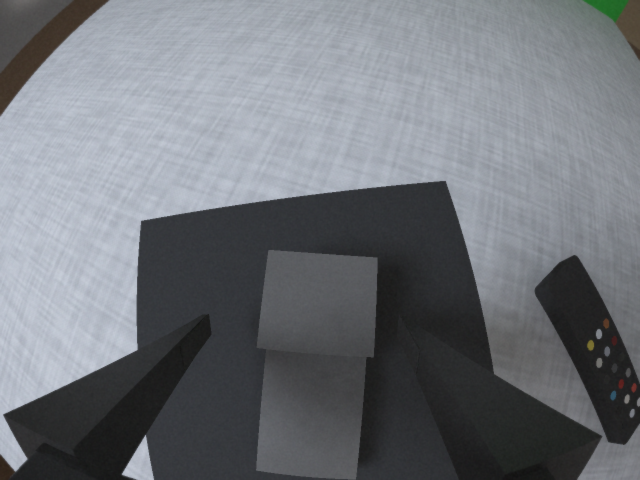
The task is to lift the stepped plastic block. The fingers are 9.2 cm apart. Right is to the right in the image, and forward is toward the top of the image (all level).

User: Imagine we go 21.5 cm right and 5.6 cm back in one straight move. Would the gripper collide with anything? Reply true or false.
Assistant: true
